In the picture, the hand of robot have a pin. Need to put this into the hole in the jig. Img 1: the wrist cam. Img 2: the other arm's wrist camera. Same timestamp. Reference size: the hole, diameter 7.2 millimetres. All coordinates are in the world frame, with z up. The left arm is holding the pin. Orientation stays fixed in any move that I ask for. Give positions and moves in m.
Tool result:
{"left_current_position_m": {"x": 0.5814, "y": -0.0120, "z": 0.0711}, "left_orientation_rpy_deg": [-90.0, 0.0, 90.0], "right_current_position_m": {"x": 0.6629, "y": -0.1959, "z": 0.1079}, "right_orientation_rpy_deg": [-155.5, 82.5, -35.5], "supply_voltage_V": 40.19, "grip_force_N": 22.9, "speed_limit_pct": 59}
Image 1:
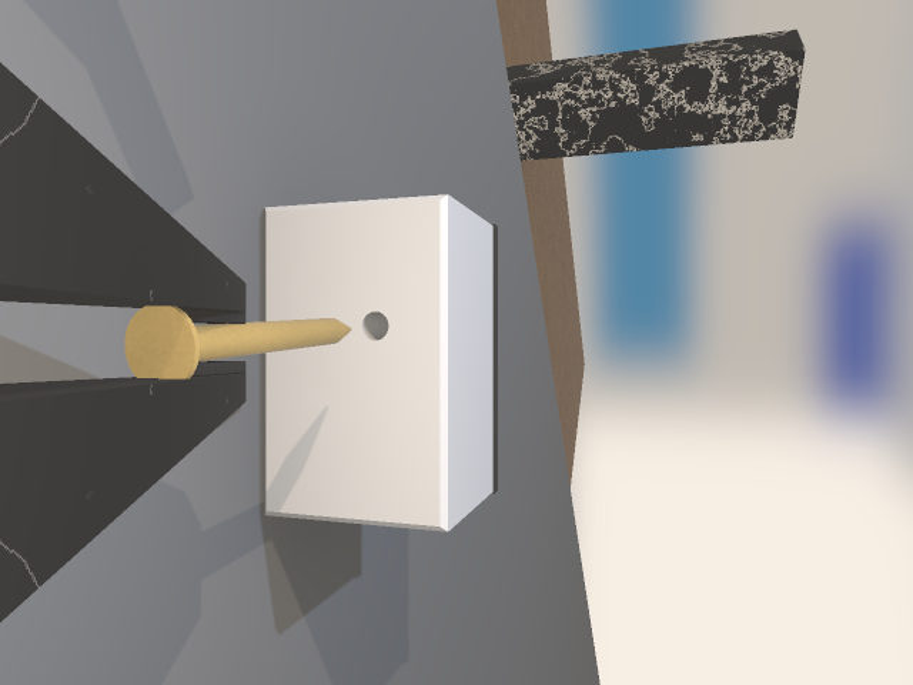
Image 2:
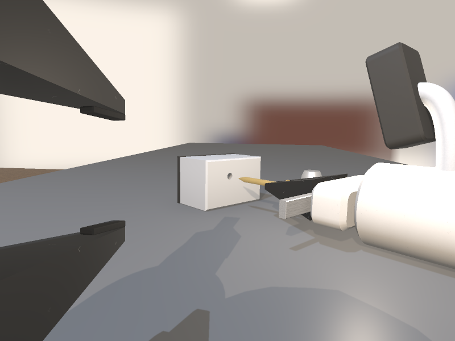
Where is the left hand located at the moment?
{"x": 0.5814, "y": -0.0120, "z": 0.0711}
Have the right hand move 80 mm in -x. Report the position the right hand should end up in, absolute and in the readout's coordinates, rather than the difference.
{"x": 0.5829, "y": -0.1959, "z": 0.1079}
